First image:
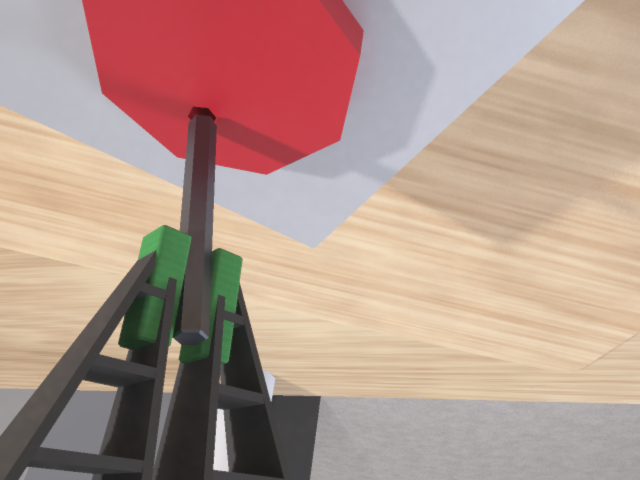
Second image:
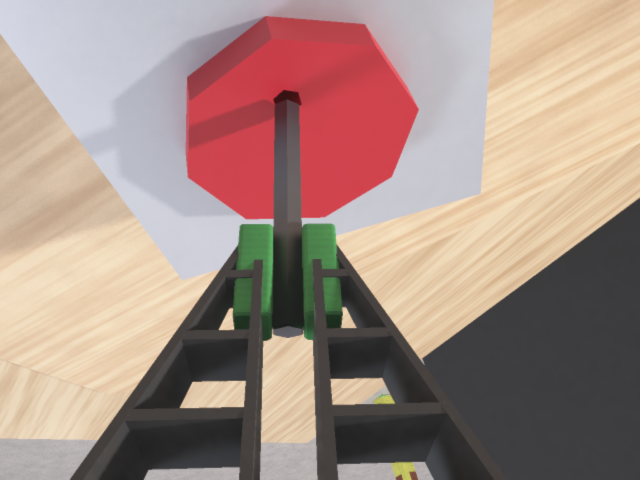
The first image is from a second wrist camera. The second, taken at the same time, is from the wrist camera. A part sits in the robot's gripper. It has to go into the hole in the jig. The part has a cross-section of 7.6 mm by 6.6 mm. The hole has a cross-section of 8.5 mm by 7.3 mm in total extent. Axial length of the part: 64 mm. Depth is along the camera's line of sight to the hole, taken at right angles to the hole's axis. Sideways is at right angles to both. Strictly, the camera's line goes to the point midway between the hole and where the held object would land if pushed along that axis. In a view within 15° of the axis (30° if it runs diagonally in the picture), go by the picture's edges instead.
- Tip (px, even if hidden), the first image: (202, 123)
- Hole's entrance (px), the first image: (202, 117)
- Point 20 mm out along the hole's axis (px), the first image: (182, 169)
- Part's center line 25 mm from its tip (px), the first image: (198, 192)
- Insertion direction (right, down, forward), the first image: [0.13, -0.79, 0.60]
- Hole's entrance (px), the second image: (287, 102)
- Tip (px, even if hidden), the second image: (287, 108)
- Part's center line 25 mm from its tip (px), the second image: (287, 182)
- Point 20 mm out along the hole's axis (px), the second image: (300, 151)
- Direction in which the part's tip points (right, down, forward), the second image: [-0.03, -0.85, 0.52]
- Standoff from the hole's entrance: 2 mm
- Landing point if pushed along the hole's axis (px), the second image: (285, 103)
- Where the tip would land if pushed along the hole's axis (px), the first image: (204, 118)
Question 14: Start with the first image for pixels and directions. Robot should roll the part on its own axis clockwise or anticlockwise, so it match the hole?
anticlockwise
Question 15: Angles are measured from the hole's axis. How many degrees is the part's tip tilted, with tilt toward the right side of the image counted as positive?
-11°
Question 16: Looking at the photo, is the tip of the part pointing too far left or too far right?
It's pointing too far left.
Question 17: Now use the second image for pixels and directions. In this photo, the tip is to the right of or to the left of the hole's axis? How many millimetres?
1 mm left
